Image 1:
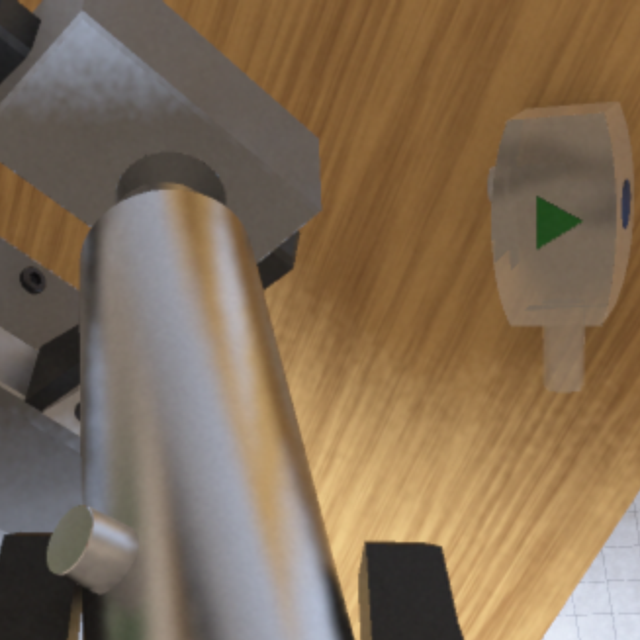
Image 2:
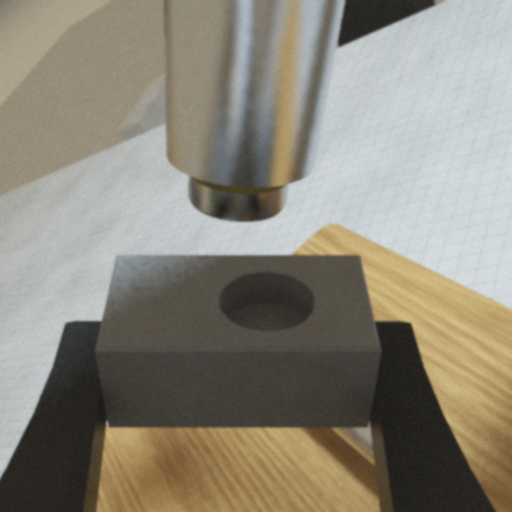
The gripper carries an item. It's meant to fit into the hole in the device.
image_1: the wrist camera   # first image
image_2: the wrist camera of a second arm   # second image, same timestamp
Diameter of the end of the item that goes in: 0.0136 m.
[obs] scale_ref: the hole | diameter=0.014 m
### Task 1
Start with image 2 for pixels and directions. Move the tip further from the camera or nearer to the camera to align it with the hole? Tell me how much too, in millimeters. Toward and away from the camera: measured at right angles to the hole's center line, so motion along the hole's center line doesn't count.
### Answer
Nearer, 4.2 mm
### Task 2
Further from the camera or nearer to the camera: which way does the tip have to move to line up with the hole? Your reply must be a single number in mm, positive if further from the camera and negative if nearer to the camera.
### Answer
-4.2
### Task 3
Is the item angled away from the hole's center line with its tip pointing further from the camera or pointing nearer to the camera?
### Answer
Nearer
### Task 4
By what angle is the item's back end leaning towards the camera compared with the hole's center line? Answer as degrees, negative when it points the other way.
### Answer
-6
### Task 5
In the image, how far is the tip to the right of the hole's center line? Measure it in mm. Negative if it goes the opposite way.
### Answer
-4.5
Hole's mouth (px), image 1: [170, 200]
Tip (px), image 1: [161, 230]
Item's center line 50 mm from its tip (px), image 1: [206, 564]
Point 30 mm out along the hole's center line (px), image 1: [158, 367]
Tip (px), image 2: [236, 201]
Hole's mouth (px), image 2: [266, 299]
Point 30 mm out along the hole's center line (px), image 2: [273, 99]
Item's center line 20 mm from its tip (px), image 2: [249, 49]
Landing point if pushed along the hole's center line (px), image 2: [237, 281]
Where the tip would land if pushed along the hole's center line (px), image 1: [167, 159]
